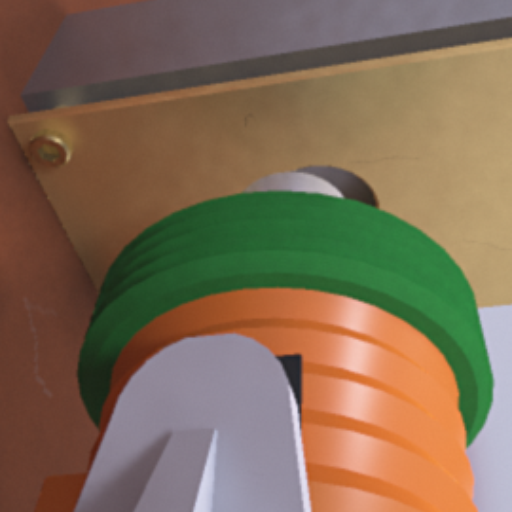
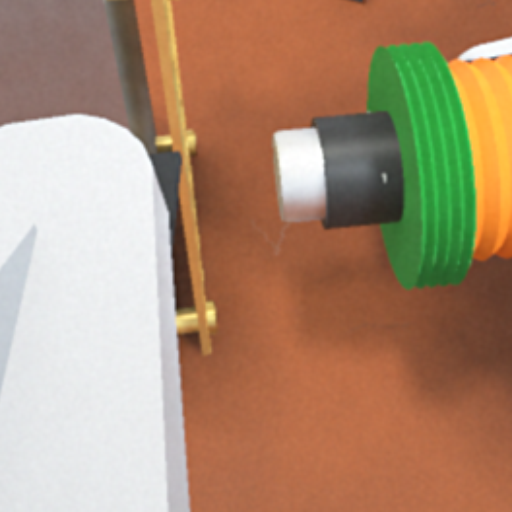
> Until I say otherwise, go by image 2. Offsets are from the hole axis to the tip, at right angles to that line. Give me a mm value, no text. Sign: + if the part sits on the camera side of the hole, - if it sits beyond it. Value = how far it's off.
7
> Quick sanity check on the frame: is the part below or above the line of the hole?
Below
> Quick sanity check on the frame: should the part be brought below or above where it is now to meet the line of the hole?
Above
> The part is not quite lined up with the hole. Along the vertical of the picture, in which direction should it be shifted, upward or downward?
Upward
